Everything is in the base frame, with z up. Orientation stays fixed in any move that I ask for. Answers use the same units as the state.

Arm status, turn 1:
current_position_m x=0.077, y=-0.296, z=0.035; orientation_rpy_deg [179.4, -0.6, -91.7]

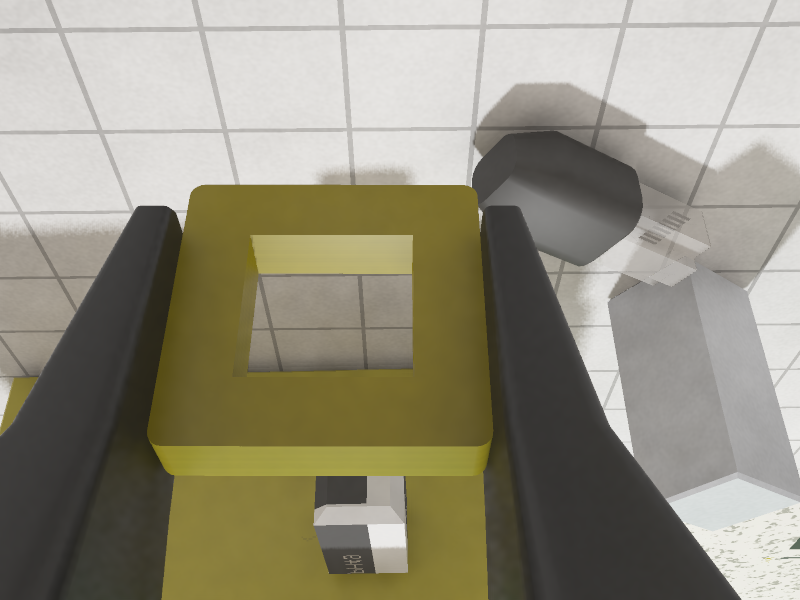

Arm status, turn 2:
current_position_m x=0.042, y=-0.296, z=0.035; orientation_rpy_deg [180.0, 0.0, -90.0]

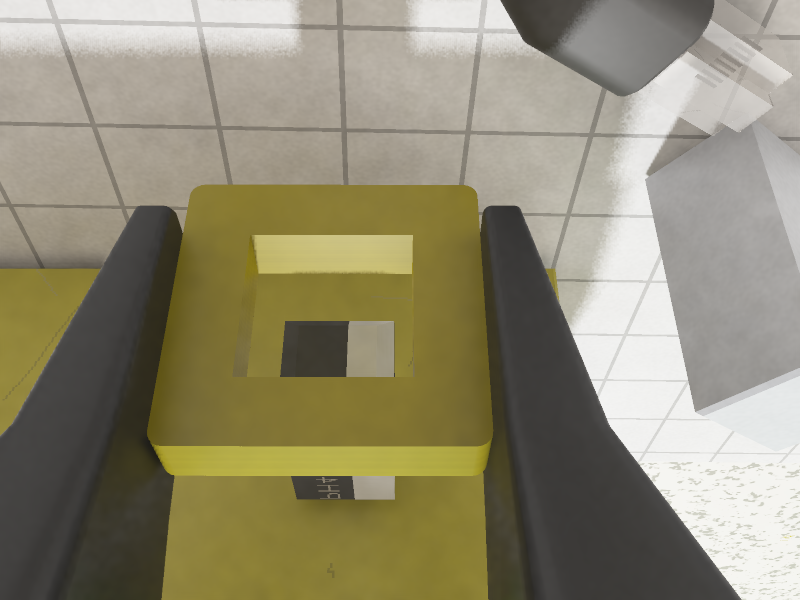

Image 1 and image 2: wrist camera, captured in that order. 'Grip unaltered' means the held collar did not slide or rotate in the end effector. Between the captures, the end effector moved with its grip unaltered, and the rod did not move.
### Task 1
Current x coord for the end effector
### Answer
0.042
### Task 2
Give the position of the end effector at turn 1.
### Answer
x=0.077, y=-0.296, z=0.035
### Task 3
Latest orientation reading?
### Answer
[180.0, 0.0, -90.0]
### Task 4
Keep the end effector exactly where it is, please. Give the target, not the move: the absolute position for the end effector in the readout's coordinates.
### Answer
x=0.042, y=-0.296, z=0.035
